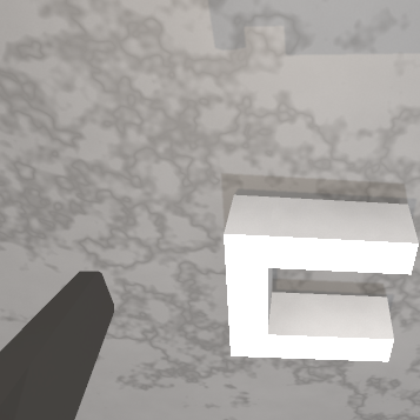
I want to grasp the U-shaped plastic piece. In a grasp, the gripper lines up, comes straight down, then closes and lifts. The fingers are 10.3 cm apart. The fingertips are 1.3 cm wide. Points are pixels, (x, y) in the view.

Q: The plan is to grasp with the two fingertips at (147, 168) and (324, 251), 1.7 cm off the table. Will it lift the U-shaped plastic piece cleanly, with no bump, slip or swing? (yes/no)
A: no
